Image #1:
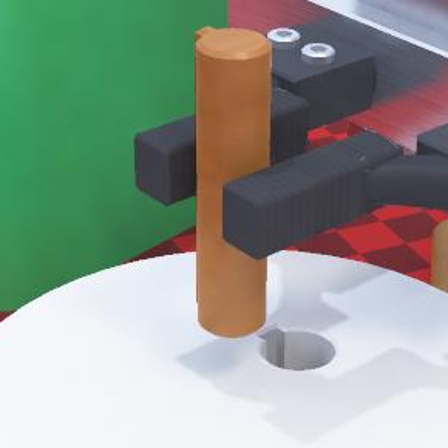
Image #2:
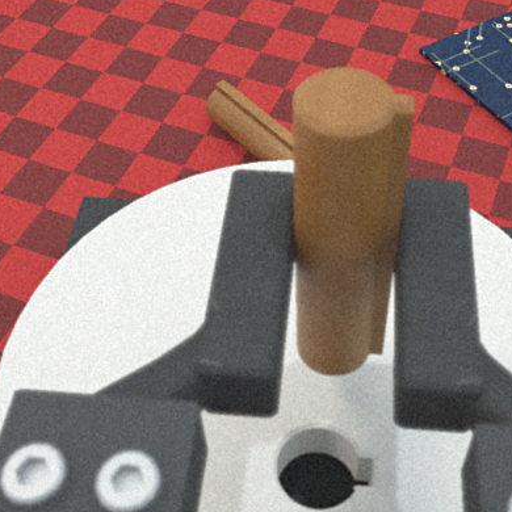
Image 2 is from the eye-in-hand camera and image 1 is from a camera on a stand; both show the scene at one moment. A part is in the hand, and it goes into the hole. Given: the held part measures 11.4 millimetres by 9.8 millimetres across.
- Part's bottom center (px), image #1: [231, 321]
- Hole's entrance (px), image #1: [298, 348]
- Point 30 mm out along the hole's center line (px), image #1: [301, 169]
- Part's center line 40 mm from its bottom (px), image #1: [233, 62]
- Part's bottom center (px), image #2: [333, 346]
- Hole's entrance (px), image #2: [318, 465]
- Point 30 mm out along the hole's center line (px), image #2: [328, 341]
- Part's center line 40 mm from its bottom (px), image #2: [343, 120]
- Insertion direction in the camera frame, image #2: [0.00, 0.67, 0.74]
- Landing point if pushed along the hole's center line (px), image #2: [330, 381]
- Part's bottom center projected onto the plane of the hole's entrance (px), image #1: [232, 376]

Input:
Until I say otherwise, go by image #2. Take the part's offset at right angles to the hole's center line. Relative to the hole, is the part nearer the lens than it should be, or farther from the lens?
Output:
Farther

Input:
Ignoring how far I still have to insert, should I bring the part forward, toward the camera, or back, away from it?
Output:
I should bring it forward.

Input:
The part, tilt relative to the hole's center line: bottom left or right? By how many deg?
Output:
Right, 1.3 deg

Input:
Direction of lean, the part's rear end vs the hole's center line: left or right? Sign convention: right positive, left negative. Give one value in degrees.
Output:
-1.3

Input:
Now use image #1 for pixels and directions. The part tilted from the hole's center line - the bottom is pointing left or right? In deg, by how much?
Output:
Left, 0.8 deg
